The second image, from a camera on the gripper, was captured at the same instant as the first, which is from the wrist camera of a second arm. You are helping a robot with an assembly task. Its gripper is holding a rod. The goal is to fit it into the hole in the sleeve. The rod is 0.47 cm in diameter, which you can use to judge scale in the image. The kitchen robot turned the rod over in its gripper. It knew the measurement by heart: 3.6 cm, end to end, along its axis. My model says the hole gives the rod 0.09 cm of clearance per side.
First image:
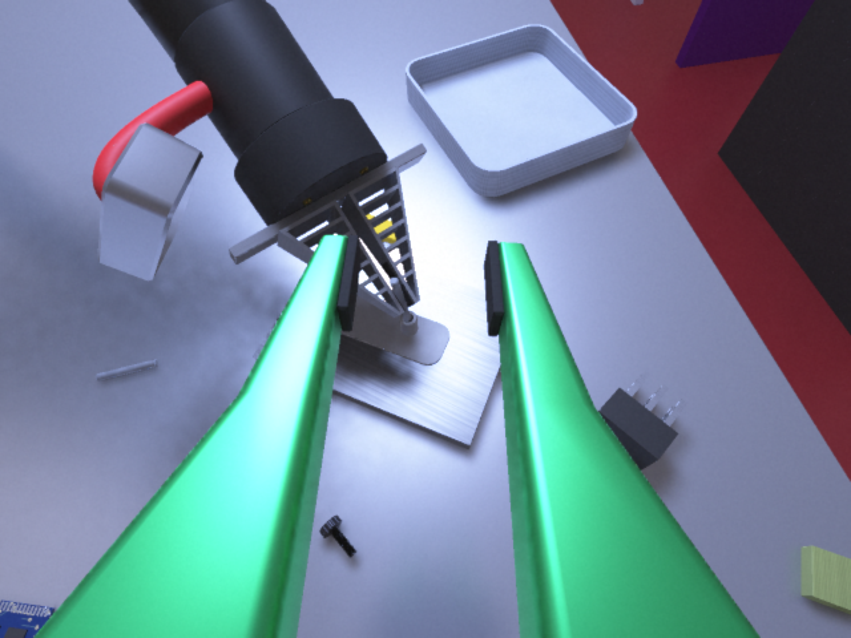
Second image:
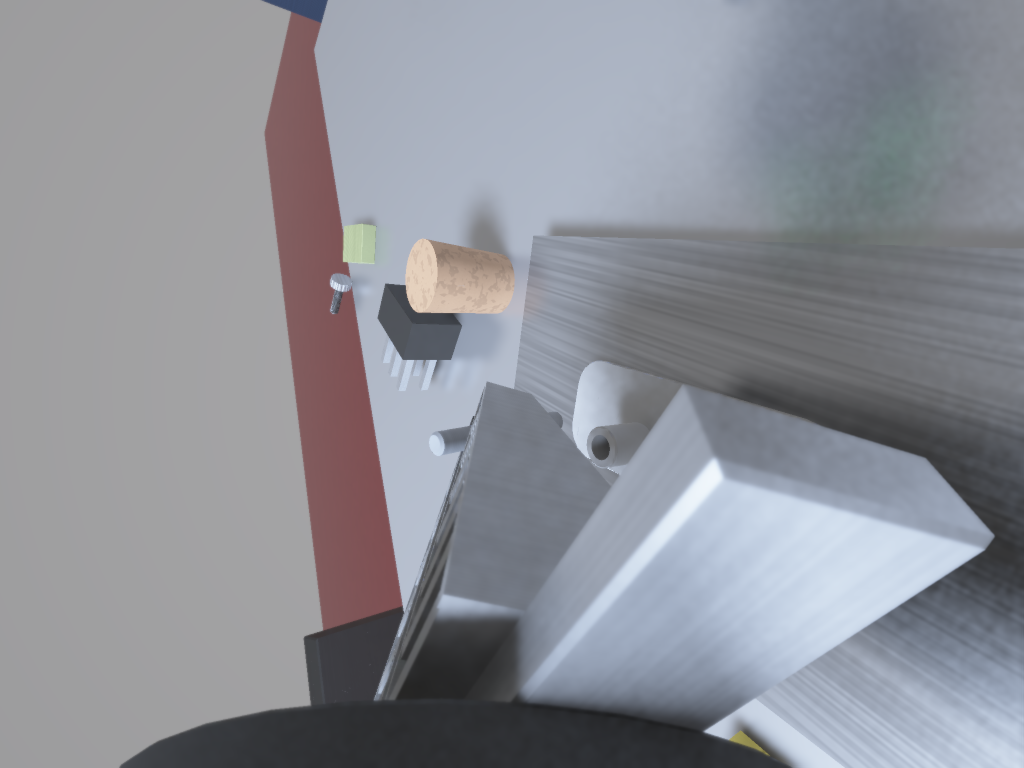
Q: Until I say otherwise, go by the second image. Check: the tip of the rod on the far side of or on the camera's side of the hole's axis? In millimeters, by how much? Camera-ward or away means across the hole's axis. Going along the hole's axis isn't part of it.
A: far side, 0.4 mm

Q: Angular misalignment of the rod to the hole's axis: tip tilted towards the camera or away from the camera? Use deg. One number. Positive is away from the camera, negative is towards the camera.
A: 8

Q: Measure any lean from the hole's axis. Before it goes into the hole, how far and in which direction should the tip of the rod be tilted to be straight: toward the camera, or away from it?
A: 8° toward the camera

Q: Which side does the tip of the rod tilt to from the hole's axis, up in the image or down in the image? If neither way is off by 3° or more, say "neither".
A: up

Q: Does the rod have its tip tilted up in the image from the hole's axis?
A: yes
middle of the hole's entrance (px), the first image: (408, 317)
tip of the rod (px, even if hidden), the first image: (407, 318)
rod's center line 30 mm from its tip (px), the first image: (396, 287)
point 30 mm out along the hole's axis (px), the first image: (405, 291)
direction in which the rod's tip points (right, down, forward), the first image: [0.16, 0.55, 0.82]
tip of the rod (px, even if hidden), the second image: (556, 420)
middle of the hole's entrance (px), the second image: (600, 447)
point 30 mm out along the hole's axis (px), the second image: (503, 461)
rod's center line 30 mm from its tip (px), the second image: (459, 439)
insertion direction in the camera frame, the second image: [0.81, -0.03, 0.58]
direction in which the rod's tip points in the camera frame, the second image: [0.71, -0.07, 0.70]
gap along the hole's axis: 12.9 mm
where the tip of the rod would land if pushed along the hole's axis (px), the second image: (595, 417)
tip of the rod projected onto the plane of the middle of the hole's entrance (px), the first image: (408, 329)
